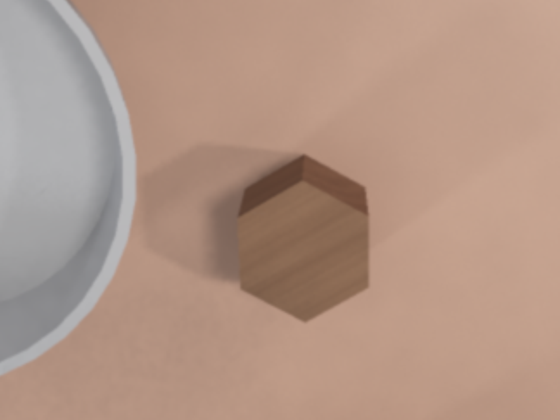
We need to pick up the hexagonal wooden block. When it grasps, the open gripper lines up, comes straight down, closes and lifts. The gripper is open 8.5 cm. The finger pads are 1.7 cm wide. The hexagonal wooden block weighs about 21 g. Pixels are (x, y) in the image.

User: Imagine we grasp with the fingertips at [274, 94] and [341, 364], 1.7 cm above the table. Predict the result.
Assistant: It's held firmly, and lifts cleanly.
